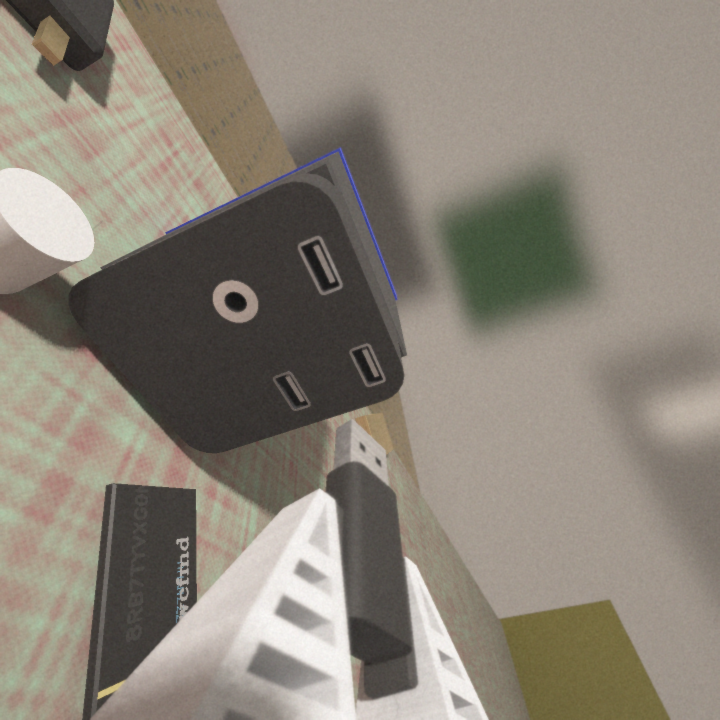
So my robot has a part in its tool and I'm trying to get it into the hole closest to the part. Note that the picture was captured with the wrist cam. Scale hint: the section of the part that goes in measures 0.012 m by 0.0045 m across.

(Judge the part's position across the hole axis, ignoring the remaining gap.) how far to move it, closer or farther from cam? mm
closer, 0.8 mm

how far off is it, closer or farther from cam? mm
farther, 0.8 mm

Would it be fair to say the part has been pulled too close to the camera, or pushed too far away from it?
pushed

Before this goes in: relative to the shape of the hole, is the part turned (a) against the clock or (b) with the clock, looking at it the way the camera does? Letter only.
a

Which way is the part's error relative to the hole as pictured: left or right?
Left

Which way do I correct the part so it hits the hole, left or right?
right

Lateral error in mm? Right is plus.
-1.9 mm
